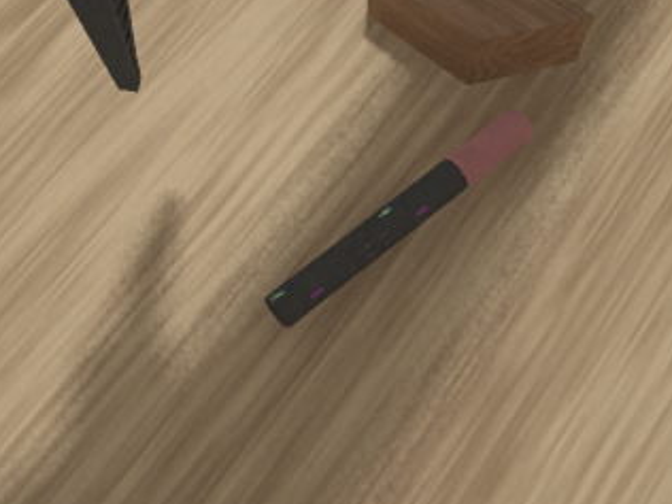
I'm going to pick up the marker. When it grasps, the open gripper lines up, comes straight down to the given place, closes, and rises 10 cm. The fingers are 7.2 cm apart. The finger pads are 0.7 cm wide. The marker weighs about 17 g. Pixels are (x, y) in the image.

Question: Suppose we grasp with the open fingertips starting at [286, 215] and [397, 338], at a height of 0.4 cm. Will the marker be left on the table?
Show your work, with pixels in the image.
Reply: Way in: clear.
The fingers overlap it by 1.2 cm from their tips.
Width at the pads: 1.5 cm
Once gripped, the pads press on it head-on.
Weight: about 17 g
Center of mass: [404, 213], 3.8 cm horizontally from the middle of where it's gripped
The pads can hold that.
Answer: No
